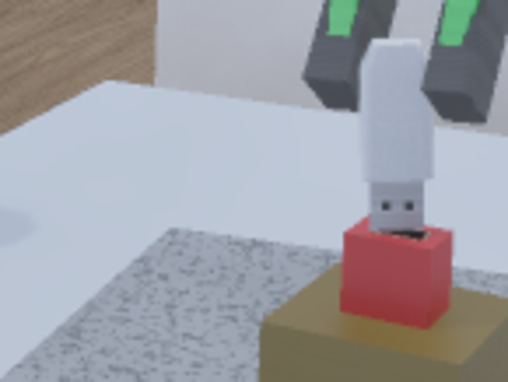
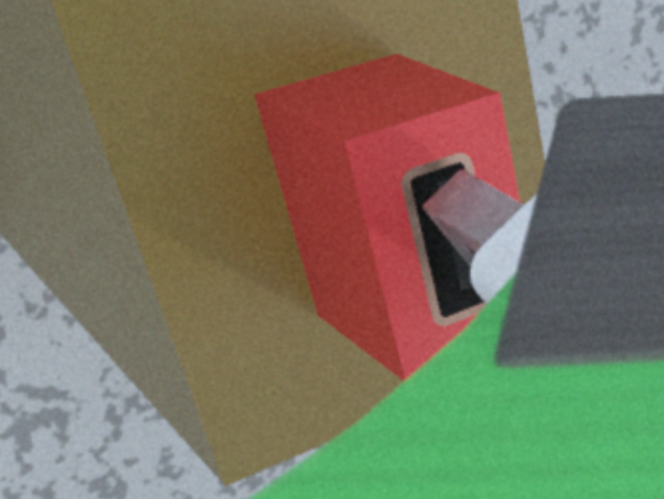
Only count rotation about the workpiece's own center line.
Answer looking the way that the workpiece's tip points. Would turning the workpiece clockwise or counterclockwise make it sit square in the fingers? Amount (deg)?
Clockwise, 26°
